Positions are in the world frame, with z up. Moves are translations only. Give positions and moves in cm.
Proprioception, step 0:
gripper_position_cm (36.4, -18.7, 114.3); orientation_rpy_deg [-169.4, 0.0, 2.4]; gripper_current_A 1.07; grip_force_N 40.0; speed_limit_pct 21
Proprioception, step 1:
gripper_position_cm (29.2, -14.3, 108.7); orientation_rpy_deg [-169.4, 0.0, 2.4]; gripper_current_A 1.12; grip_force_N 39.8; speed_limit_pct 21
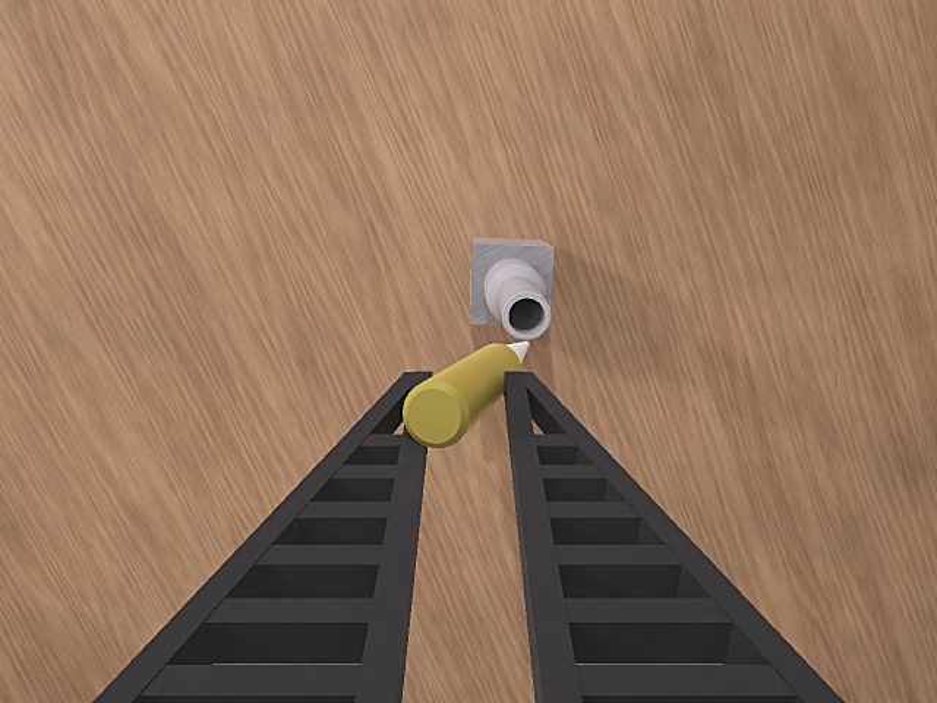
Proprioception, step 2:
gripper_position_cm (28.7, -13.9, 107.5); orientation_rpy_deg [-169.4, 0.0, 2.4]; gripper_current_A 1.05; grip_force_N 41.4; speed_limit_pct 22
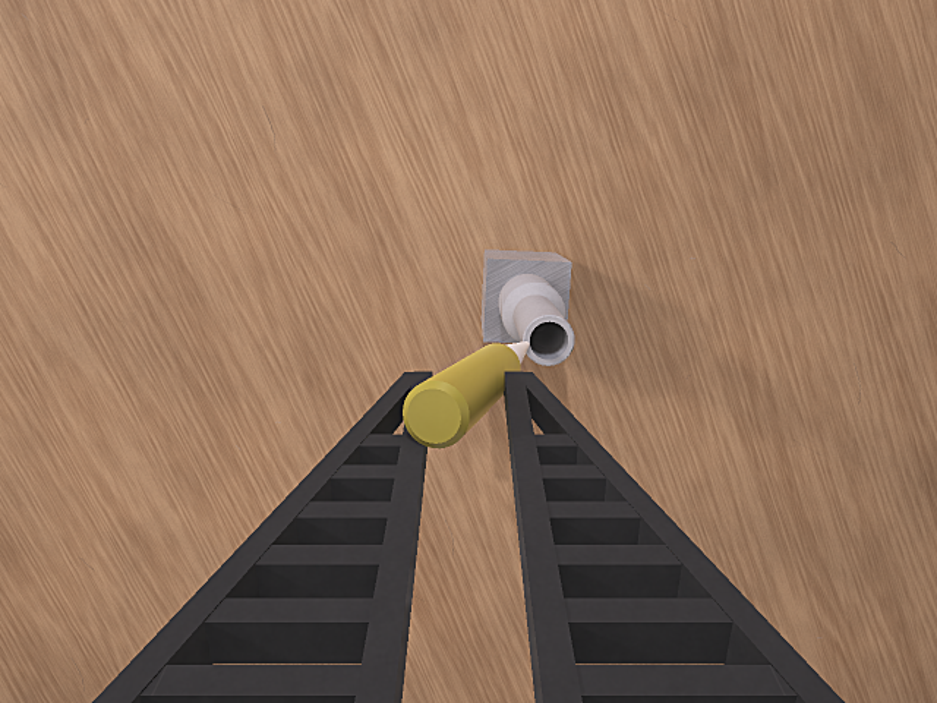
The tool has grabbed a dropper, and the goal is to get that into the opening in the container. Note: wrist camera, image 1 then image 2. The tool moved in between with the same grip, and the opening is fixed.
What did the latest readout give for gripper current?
1.05 A
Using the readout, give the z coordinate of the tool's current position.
107.5 cm
